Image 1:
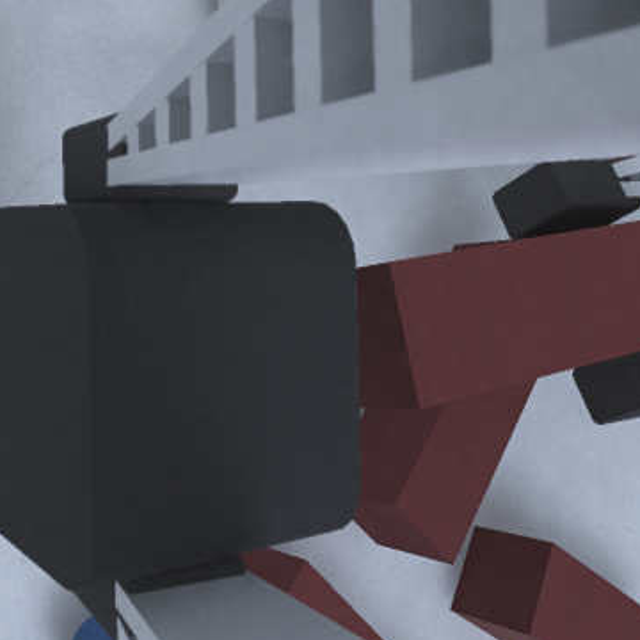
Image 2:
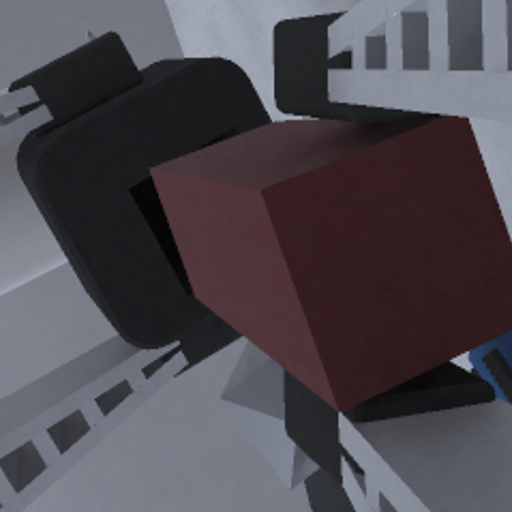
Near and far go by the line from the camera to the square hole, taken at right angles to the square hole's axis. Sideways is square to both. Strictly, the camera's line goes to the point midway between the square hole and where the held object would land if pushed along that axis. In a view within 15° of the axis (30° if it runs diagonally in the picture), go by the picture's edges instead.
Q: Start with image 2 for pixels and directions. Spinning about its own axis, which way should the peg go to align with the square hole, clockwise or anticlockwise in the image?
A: It should go anticlockwise.
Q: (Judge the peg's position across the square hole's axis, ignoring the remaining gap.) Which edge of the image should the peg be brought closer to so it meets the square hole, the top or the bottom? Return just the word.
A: bottom
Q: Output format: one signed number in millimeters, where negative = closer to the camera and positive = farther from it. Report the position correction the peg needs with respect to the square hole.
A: 2.6
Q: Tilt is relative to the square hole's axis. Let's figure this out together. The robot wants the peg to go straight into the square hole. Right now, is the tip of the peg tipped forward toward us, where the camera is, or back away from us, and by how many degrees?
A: Back away from us, 5.0 degrees.
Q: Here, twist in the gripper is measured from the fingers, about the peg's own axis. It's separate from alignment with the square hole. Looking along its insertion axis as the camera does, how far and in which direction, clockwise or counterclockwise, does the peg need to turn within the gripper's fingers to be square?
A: It needs to turn 17.3° clockwise in the fingers.
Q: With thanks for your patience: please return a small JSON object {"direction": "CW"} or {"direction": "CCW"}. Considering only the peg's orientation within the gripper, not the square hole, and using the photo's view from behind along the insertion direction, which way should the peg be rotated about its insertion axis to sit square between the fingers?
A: {"direction": "CW"}
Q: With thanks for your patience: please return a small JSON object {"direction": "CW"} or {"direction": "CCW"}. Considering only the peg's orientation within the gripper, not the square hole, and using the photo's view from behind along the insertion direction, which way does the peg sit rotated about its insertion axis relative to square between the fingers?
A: {"direction": "CCW"}
